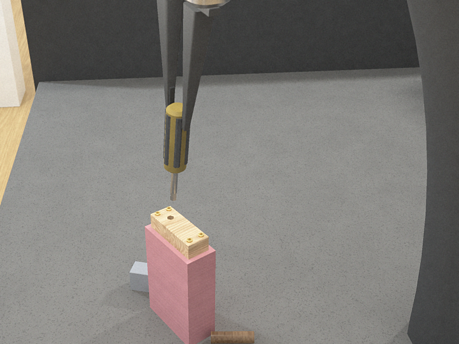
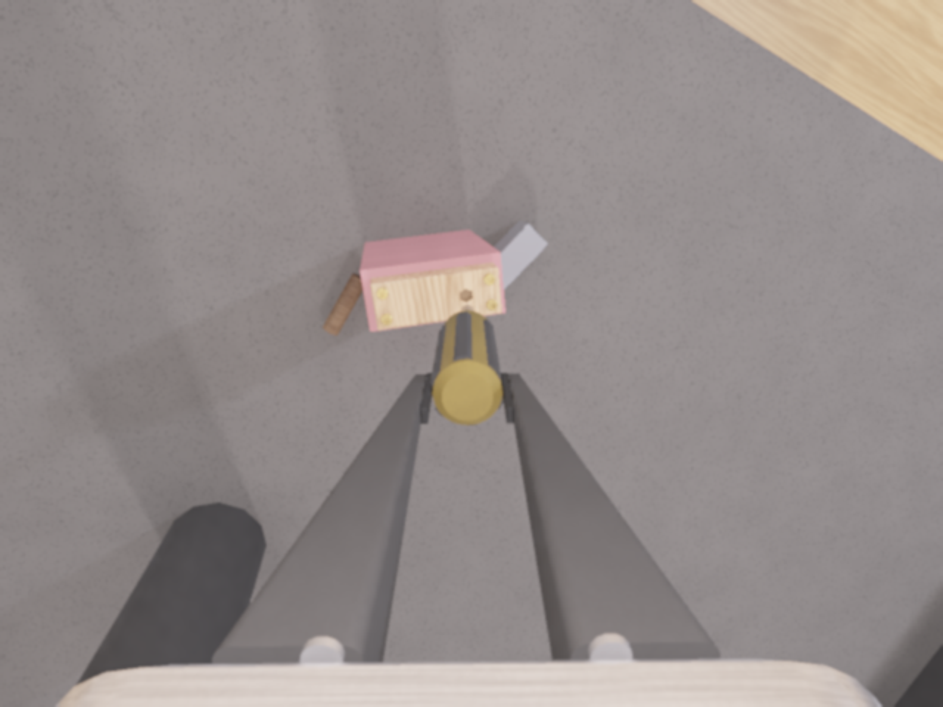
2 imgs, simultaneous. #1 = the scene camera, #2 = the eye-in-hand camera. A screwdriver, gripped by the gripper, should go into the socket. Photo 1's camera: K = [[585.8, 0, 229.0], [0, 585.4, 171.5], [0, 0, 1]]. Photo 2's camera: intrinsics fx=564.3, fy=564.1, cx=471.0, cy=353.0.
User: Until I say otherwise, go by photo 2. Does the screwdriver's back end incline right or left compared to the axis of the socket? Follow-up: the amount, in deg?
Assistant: 8° left
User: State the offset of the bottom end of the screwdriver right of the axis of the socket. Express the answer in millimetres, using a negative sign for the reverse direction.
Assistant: -3
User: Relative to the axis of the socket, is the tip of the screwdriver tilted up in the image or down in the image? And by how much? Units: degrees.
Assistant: 0°
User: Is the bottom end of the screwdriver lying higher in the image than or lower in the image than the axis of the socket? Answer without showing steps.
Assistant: lower
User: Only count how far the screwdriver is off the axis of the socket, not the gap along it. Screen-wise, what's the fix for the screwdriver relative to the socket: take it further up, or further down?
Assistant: Take it further up on the screen.
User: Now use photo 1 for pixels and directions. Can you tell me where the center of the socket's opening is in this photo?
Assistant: (170, 217)
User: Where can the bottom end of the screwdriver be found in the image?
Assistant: (173, 199)
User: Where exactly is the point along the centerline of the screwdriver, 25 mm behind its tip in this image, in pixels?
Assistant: (174, 180)
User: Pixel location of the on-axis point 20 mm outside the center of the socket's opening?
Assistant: (170, 201)
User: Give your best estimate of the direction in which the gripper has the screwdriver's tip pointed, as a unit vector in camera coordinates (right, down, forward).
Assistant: [-0.10, 0.78, 0.61]
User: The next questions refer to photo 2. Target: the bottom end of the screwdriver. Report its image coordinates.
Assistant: (467, 310)
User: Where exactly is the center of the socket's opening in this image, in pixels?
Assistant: (466, 295)
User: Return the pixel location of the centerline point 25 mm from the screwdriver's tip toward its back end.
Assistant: (467, 324)
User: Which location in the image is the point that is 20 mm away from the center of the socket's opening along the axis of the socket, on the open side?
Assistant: (471, 304)
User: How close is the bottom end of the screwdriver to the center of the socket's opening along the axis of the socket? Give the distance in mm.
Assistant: 24 mm
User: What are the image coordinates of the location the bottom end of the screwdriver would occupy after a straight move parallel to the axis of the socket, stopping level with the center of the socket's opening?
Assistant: (460, 299)
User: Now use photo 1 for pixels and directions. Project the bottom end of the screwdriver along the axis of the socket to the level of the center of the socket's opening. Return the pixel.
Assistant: (173, 218)
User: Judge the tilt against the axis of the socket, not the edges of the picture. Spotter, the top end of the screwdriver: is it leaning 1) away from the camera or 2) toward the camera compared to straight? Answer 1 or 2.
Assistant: 2
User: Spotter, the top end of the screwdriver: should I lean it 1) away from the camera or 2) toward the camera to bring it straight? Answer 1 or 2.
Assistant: 1
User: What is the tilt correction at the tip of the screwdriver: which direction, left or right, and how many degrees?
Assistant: Right, 4°
